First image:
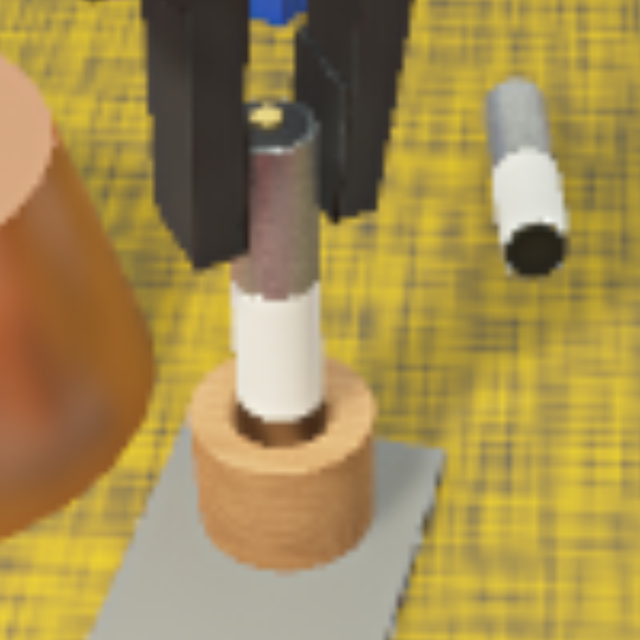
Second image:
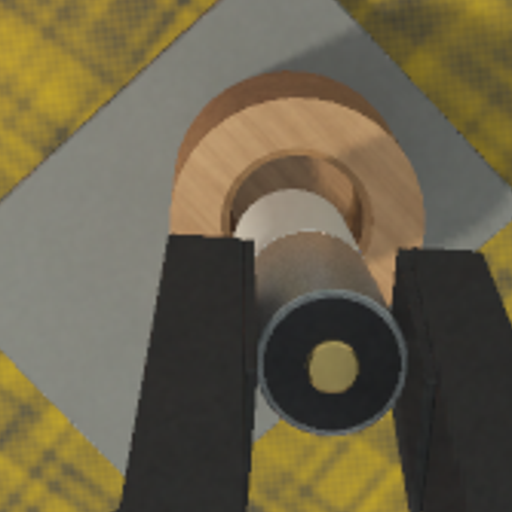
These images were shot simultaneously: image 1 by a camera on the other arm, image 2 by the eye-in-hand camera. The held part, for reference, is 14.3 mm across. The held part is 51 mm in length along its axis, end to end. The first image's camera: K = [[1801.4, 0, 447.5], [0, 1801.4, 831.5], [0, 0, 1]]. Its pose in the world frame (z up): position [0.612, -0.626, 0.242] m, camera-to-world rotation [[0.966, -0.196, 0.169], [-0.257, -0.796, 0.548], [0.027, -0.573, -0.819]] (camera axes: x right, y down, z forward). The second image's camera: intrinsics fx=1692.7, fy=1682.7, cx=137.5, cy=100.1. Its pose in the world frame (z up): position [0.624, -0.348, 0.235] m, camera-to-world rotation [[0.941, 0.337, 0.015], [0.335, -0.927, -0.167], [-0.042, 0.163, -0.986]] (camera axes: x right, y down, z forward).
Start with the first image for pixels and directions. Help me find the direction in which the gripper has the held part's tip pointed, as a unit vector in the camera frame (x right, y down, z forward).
[-0.04, 0.60, 0.80]
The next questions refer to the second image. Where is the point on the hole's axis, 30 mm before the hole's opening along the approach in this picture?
(310, 287)
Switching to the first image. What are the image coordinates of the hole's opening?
(281, 409)
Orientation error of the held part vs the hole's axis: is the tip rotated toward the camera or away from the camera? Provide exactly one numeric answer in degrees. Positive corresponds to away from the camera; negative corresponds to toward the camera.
-2
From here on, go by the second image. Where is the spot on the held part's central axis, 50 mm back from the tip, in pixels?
(332, 364)
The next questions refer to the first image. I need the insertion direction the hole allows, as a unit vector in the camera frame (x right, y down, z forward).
[-0.03, 0.57, 0.82]
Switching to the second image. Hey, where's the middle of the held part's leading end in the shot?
(291, 245)
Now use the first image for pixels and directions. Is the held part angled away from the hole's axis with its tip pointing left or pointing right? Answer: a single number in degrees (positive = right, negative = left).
-1
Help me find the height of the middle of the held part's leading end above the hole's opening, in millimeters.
5.3 mm
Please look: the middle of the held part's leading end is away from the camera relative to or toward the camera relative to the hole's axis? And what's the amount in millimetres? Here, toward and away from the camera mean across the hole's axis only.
Toward, 1.9 mm
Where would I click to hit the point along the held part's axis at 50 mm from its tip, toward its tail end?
(267, 123)
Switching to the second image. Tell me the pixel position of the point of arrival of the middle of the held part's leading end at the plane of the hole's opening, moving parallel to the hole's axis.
(289, 235)
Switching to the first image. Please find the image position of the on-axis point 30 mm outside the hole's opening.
(272, 265)
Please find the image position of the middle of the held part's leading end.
(280, 393)
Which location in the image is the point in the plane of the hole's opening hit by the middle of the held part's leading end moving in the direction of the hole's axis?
(282, 417)
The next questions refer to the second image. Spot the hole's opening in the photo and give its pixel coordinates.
(296, 222)
